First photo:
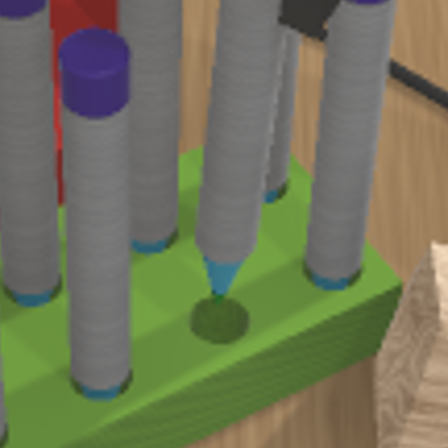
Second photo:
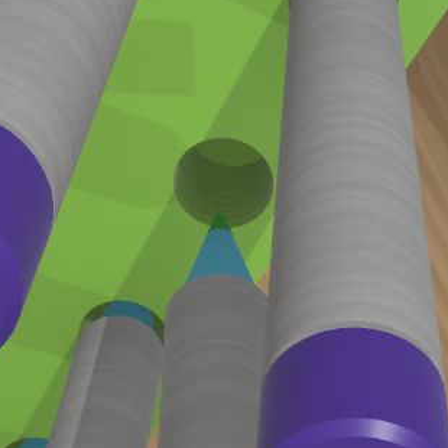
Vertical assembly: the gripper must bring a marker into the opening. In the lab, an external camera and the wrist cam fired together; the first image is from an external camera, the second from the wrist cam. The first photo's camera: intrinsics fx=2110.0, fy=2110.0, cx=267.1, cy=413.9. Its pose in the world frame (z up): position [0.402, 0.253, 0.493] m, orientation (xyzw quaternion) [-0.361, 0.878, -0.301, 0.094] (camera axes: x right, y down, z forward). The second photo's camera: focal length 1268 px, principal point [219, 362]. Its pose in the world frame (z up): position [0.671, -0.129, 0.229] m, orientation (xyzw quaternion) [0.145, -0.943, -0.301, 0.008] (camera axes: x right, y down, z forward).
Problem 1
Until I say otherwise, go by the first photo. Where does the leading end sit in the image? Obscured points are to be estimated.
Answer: [217, 302]

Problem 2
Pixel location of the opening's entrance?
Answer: [219, 320]

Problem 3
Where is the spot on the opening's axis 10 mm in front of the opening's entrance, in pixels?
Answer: [220, 297]

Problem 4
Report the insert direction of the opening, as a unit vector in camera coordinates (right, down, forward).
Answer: [-0.05, 0.60, 0.80]

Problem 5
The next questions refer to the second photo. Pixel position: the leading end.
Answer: [219, 218]

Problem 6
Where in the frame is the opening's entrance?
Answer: [223, 184]

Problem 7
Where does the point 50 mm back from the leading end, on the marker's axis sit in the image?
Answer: [219, 405]

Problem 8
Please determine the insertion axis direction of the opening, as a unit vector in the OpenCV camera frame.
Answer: [0.07, -0.57, 0.82]

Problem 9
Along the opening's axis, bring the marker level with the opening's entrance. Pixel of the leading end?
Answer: [223, 192]

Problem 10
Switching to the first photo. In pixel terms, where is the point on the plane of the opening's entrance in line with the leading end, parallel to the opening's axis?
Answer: [216, 324]

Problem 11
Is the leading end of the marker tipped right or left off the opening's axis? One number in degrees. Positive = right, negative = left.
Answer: -2

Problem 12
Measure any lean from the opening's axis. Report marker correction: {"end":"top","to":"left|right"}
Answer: {"end":"top","to":"left"}

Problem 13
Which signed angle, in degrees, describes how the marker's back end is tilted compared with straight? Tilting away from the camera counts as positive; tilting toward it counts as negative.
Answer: -4°

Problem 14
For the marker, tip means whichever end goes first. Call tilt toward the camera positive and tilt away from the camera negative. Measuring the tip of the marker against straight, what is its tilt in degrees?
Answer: -4°

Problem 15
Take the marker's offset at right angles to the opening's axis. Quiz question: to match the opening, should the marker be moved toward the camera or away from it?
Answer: Away from it

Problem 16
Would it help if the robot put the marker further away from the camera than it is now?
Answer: Yes

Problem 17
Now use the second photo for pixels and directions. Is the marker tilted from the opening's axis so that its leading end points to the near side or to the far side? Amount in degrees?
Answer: near side, 2°
